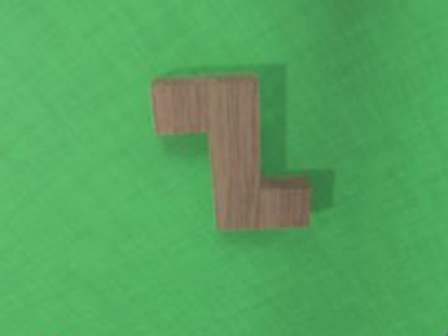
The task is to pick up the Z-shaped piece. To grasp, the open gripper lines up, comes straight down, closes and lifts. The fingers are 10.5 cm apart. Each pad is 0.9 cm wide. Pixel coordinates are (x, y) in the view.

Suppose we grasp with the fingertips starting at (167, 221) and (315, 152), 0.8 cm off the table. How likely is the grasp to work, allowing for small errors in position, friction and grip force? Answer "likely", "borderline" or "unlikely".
likely
